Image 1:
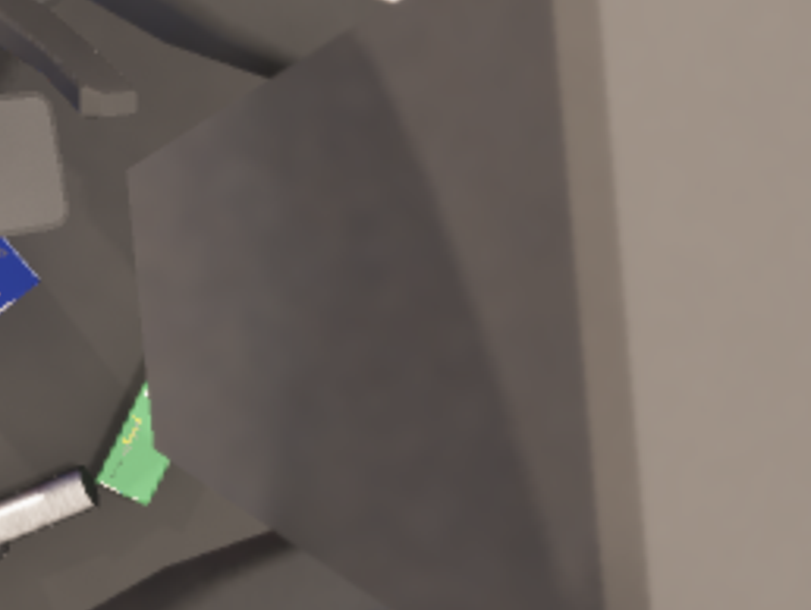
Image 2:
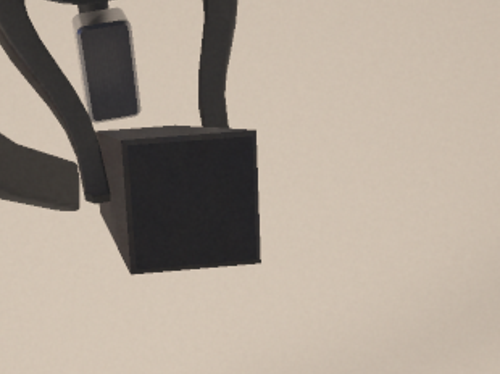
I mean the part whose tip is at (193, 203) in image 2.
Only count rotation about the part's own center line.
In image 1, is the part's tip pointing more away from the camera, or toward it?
away
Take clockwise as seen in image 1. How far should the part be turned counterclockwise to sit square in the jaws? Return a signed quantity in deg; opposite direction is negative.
-5
